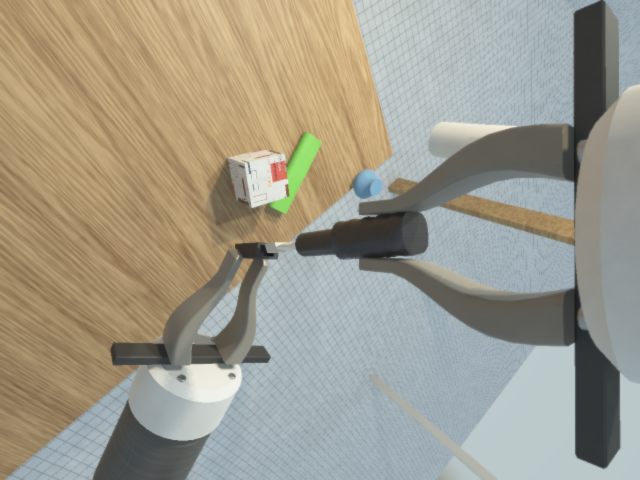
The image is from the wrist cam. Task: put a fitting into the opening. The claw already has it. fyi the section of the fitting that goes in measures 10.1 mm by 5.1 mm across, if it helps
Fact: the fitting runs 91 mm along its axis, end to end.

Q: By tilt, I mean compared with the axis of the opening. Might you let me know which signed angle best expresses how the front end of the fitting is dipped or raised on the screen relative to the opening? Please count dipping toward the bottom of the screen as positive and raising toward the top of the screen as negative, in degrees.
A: +2.5°
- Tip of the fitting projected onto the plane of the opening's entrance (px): (269, 248)
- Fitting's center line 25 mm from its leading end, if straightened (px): (299, 247)
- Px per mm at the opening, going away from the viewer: 1.5
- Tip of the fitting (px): (272, 248)
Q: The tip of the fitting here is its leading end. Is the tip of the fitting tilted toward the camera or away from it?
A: toward
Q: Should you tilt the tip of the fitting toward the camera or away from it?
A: away
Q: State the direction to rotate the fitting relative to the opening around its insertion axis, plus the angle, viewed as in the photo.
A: clockwise, 6.6°
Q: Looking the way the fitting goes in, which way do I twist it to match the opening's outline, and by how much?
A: Clockwise, 6.6°
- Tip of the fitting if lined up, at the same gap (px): (271, 250)
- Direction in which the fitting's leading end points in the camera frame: [-0.66, 0.09, 0.74]
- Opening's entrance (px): (268, 250)
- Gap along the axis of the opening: 0.3 cm
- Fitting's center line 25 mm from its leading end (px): (300, 245)
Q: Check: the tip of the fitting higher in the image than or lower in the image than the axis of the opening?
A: Higher
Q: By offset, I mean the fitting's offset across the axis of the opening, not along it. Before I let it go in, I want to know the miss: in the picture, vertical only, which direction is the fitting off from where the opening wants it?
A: Up
